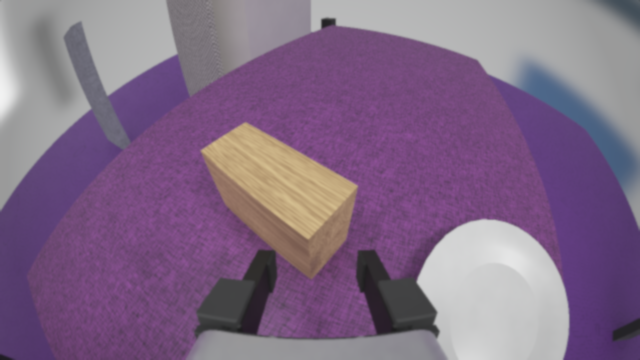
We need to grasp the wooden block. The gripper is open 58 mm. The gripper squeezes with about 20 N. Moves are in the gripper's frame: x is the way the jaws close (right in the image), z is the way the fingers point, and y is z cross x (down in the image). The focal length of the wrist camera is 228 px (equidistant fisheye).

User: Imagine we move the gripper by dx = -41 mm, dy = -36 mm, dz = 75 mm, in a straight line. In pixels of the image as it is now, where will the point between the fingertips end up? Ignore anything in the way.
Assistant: [275, 194]

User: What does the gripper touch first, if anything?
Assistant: The wooden block

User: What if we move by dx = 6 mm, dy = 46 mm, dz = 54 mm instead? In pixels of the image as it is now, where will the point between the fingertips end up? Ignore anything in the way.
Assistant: [322, 277]

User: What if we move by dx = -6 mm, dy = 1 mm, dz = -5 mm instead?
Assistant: [307, 268]

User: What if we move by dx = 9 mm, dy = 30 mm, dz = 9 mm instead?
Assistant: [327, 289]

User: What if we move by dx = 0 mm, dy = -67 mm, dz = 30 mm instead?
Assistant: [316, 168]
